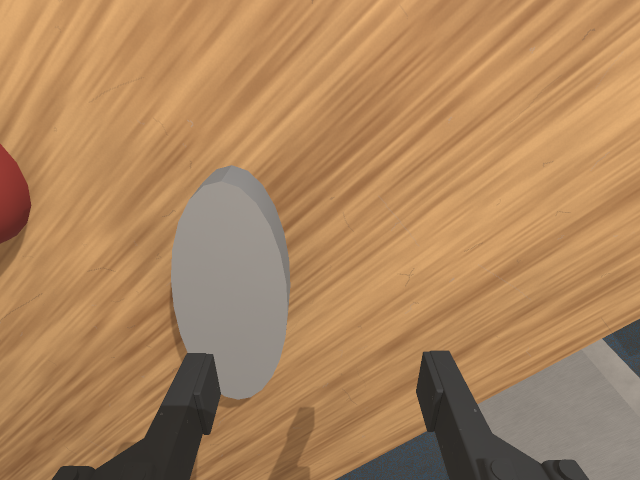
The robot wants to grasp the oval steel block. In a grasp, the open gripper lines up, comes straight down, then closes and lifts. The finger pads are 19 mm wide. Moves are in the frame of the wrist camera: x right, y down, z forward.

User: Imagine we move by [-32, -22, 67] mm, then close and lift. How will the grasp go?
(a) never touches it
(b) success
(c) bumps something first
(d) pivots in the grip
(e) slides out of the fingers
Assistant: c

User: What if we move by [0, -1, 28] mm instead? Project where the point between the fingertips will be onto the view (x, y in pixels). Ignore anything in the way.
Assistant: [318, 345]

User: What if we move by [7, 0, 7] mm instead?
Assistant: [339, 365]
